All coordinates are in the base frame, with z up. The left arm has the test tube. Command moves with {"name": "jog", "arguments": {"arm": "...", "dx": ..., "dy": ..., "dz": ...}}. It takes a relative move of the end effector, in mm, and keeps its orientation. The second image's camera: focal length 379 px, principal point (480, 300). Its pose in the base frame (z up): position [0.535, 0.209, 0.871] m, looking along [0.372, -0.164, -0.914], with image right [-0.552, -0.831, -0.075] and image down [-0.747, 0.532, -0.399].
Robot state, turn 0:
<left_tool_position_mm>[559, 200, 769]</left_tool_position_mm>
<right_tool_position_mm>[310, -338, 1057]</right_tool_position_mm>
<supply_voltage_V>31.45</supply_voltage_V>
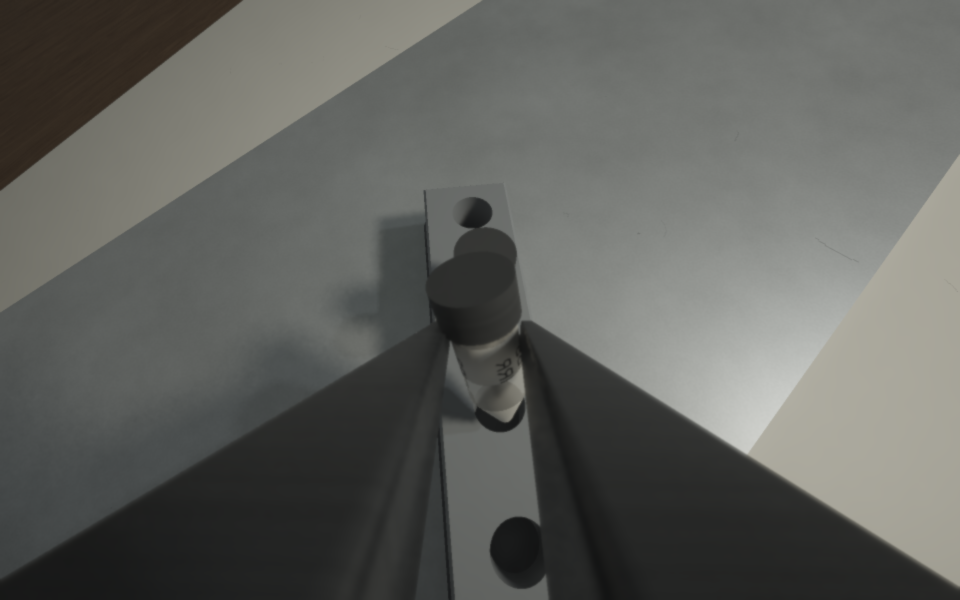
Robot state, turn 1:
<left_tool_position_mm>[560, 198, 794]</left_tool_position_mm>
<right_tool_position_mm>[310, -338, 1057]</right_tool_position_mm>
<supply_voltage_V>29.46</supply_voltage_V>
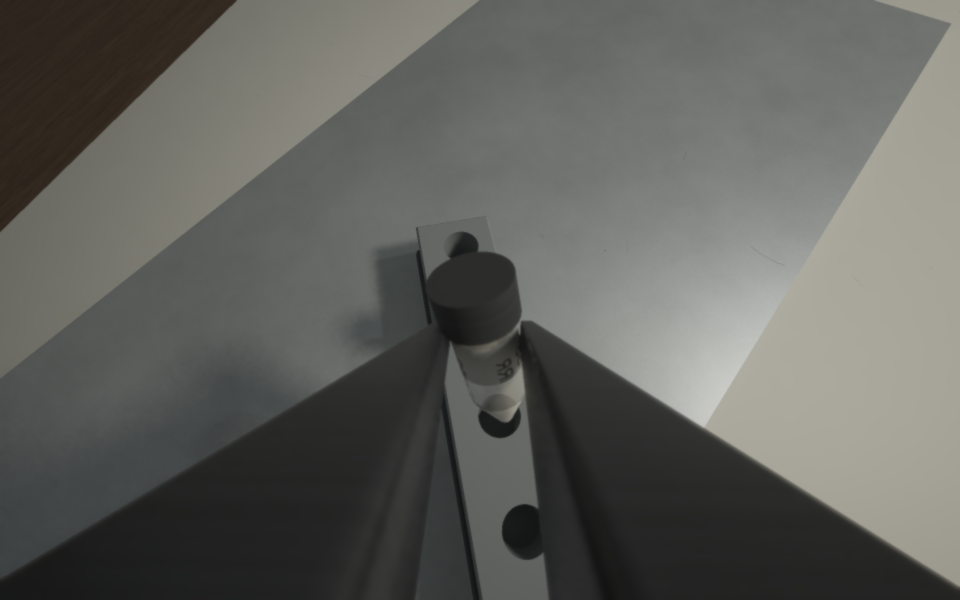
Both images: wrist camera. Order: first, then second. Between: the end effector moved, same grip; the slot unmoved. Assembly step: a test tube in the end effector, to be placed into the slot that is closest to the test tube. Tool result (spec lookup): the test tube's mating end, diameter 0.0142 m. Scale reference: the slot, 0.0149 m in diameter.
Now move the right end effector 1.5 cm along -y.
{"name": "jog", "arguments": {"arm": "right", "dx": 0, "dy": -15, "dz": 0}}
